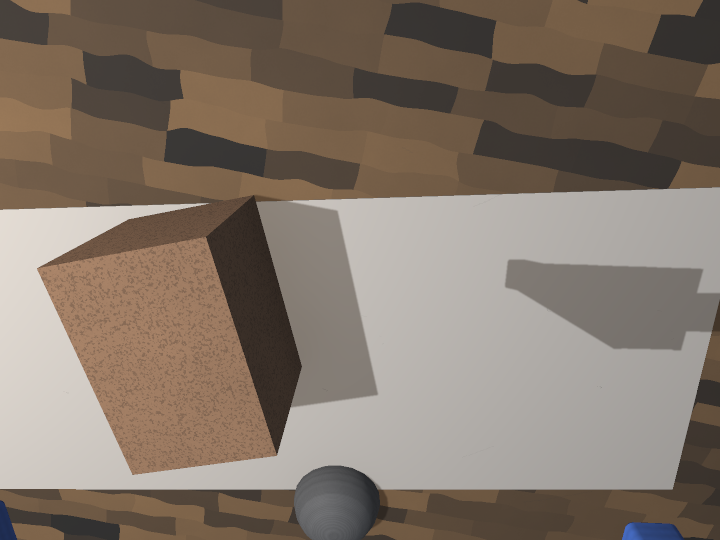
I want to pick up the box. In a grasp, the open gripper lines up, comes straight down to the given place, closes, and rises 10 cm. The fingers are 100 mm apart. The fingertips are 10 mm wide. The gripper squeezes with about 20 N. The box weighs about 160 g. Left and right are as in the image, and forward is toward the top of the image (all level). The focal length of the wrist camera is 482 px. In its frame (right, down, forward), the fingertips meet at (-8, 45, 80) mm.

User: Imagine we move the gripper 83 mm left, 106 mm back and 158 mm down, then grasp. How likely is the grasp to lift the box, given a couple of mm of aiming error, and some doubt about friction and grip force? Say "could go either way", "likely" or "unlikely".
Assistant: unlikely

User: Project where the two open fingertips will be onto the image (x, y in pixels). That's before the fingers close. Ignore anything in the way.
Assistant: (119, 421) and (296, 426)

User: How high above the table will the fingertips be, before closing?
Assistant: 42 mm

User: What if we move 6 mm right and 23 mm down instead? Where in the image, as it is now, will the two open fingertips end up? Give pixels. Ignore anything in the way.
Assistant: (119, 435) and (595, 449)

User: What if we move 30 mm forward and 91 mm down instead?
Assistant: (191, 216) and (503, 220)
